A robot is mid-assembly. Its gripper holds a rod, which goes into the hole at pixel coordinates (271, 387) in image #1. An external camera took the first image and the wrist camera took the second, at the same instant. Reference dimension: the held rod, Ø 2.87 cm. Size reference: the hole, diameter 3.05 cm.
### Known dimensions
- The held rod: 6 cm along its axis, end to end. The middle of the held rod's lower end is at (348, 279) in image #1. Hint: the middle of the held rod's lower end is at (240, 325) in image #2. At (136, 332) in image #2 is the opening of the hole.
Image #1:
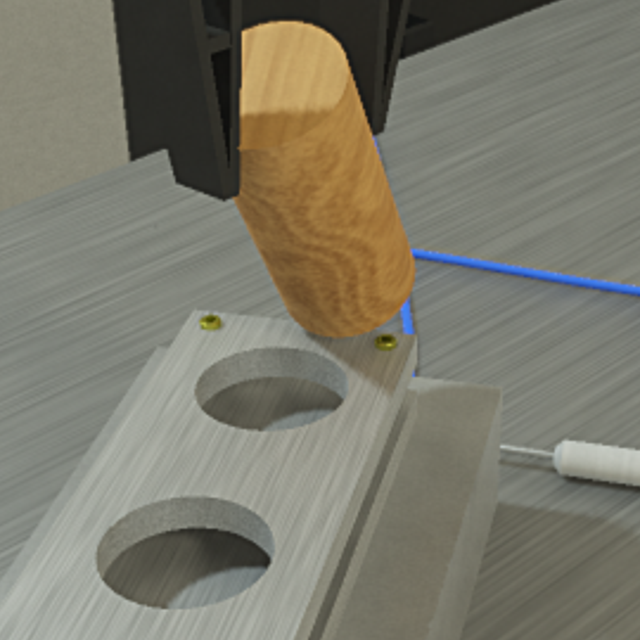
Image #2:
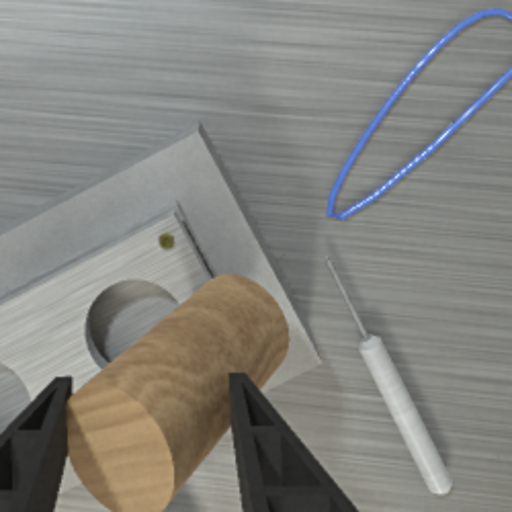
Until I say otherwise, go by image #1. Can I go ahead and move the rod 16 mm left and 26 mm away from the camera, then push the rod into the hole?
No. That move goes the wrong way. Swing the rod's back end 13 deg right and 26 deg away from the camera, pivoting on its tip. Shift the rod 16 mm left and 26 mm toward the camera. Then guide it straight in.
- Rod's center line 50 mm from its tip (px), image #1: (284, 122)
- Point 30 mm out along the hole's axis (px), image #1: (264, 252)
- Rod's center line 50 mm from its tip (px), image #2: (142, 424)
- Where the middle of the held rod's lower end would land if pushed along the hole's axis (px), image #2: (239, 313)
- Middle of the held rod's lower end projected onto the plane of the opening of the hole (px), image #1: (349, 318)
